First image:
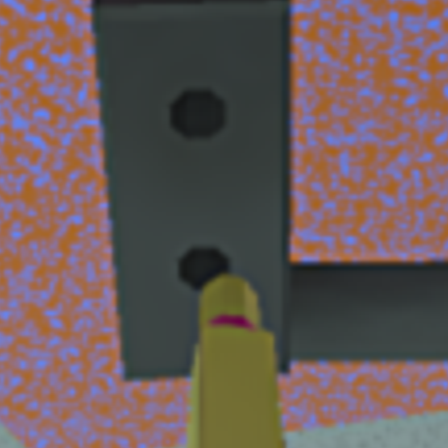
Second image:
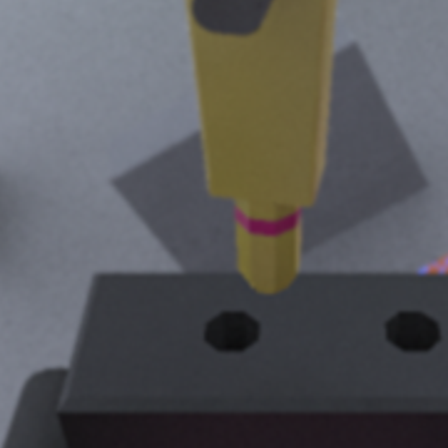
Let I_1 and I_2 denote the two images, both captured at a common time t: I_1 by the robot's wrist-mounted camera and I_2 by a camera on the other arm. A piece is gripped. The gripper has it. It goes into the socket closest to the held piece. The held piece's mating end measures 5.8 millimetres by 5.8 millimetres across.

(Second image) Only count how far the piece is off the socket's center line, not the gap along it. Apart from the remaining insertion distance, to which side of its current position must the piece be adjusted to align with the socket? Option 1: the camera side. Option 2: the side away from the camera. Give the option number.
2

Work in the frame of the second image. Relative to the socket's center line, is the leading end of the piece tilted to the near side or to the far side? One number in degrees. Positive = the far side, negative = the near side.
-1

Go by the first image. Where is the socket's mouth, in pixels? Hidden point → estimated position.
(204, 268)

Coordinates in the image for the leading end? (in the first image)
(228, 289)

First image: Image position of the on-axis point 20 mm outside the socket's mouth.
(208, 379)

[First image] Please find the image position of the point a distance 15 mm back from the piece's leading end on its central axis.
(230, 378)

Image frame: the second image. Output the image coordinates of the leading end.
(269, 280)

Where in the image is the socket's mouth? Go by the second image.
(232, 331)

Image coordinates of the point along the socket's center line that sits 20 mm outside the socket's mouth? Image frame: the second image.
(221, 190)

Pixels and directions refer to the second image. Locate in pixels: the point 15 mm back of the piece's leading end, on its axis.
(267, 158)

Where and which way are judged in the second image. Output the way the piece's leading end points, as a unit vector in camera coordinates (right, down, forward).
[-0.01, 0.77, 0.64]

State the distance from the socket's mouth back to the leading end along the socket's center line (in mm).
10

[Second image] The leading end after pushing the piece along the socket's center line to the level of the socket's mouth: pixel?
(271, 348)

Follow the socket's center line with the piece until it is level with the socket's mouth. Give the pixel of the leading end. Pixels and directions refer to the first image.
(225, 235)

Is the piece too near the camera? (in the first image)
Yes
